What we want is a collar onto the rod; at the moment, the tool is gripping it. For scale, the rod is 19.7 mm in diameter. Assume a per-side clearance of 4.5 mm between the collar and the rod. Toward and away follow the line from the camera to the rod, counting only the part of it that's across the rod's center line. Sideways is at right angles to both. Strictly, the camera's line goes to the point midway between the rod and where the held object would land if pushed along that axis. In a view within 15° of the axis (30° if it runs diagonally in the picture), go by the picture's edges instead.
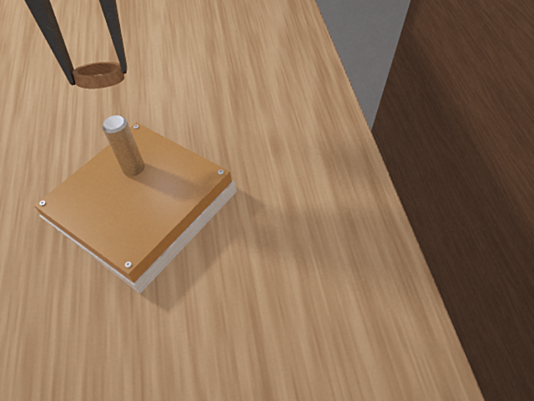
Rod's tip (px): (113, 122)
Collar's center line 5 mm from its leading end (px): (99, 73)
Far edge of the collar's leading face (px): (96, 73)
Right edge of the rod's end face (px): (123, 118)
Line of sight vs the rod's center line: 52°
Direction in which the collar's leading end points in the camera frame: [0.03, 0.83, 0.56]
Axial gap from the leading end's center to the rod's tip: 30.1 mm
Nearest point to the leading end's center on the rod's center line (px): (100, 91)
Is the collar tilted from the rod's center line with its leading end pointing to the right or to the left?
Left
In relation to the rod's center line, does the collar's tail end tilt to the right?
Yes
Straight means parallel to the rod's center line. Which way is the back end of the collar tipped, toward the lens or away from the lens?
Away from the lens
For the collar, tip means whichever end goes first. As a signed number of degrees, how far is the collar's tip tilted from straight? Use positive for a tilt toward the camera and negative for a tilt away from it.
+15°
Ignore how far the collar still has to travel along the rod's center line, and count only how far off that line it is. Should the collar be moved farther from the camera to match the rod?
No
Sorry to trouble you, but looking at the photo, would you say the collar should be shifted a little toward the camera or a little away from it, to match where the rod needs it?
toward
